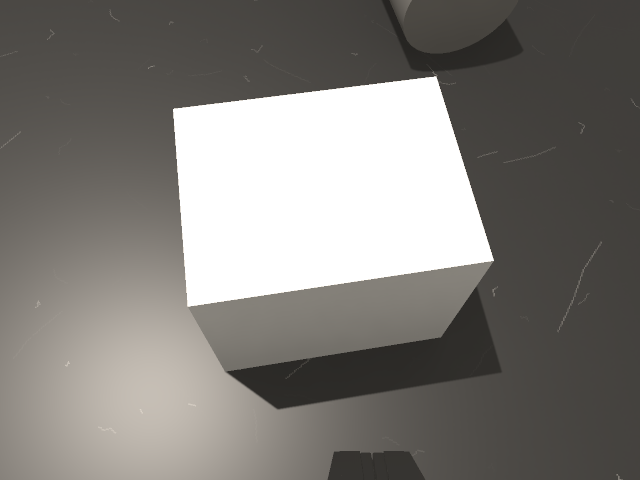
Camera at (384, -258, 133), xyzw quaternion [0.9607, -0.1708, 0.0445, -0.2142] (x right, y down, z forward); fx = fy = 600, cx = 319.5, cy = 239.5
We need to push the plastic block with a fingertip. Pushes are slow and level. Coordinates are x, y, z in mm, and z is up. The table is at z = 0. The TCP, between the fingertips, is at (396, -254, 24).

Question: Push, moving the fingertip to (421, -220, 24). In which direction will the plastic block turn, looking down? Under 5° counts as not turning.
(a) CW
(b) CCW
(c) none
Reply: b

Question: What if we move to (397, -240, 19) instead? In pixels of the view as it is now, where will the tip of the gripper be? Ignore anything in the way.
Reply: (346, 396)
